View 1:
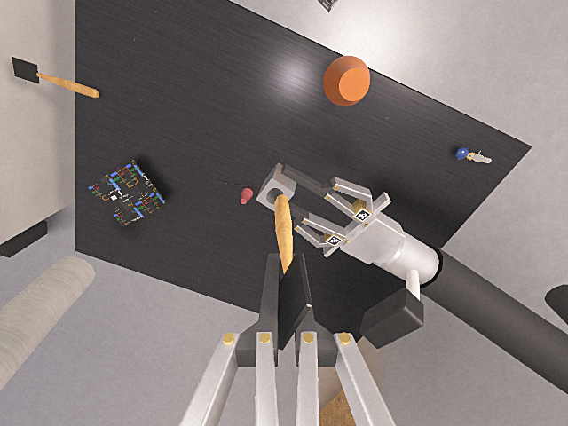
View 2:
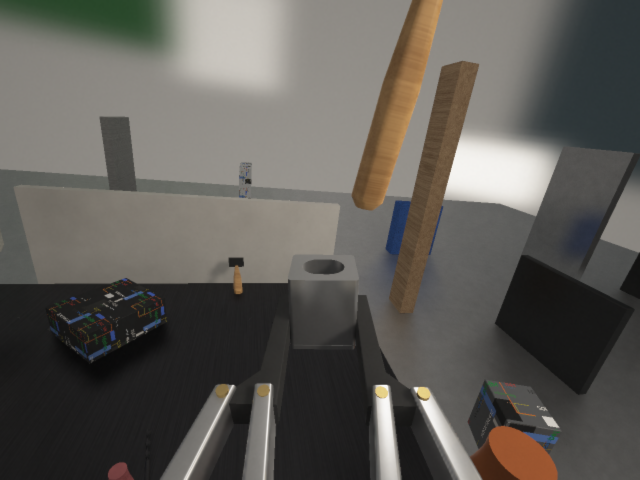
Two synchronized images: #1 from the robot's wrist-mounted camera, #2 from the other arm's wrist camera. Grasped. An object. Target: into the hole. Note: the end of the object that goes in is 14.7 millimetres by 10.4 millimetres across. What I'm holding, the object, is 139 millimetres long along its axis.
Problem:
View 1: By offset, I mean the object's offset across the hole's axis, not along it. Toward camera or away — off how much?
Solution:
17.1 mm toward the camera.

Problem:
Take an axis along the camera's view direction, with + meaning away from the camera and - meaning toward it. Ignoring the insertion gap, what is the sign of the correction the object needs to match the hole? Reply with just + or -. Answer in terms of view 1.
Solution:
+

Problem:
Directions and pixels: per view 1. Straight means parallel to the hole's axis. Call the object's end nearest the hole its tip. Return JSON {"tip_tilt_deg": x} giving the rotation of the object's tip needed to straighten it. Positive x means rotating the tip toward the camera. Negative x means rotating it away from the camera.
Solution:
{"tip_tilt_deg": 10.4}

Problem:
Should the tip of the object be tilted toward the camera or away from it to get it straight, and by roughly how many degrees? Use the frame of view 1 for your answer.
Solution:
Toward the camera, 10.4°

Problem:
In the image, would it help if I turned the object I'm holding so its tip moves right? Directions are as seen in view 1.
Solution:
Yes

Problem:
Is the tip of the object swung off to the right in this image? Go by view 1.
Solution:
No.

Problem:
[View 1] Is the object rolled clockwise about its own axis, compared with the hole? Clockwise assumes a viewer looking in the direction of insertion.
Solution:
no

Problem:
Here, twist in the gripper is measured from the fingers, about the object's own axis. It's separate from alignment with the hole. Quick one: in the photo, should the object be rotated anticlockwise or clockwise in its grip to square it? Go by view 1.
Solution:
It should be rotated anticlockwise in its grip.
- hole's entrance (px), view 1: (274, 196)
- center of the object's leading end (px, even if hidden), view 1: (280, 200)
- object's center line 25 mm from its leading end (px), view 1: (282, 212)
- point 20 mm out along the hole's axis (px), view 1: (271, 206)
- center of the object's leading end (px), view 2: (364, 207)
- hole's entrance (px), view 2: (323, 266)
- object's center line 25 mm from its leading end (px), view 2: (381, 151)
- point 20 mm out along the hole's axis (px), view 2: (323, 228)
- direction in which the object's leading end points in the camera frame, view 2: [-0.22, 0.88, 0.43]
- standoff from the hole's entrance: 30.4 mm
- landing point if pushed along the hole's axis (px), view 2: (360, 267)
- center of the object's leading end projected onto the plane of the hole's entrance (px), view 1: (285, 184)

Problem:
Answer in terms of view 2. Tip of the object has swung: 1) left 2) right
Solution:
1
